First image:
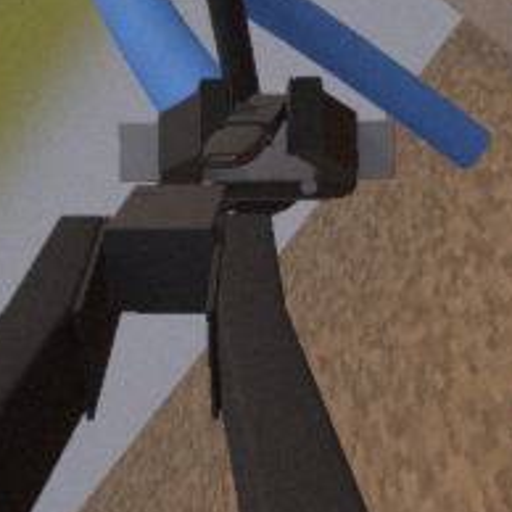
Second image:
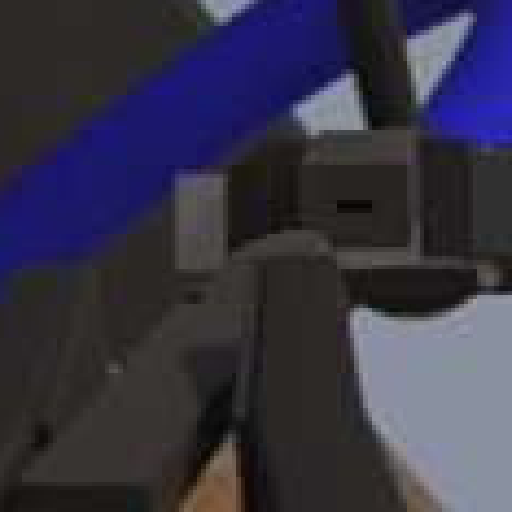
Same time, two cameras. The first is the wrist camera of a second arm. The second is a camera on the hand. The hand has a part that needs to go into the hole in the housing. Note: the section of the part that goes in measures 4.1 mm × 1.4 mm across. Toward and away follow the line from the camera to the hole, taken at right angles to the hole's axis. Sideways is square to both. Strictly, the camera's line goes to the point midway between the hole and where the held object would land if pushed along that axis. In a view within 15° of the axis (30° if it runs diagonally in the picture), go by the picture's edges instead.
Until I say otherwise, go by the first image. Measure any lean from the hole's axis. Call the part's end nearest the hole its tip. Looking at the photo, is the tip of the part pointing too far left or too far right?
It's pointing too far left.
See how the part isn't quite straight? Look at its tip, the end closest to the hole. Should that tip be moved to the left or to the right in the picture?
Right
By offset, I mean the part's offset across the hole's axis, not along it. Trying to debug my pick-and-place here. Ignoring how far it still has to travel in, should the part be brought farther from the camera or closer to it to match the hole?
Farther
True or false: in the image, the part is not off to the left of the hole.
True
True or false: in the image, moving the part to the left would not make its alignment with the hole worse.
True
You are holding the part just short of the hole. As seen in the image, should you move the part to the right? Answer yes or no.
No
